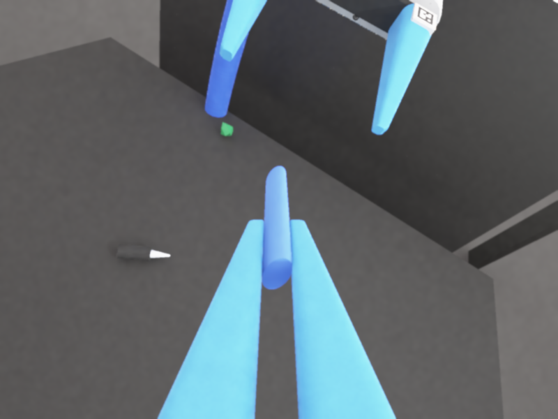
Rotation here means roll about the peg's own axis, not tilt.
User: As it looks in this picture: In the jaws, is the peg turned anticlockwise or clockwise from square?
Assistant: clockwise

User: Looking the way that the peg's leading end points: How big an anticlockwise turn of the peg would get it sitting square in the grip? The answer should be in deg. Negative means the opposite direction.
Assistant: +21

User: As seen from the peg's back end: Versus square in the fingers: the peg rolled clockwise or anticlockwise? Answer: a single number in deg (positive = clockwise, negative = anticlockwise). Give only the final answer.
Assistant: +21
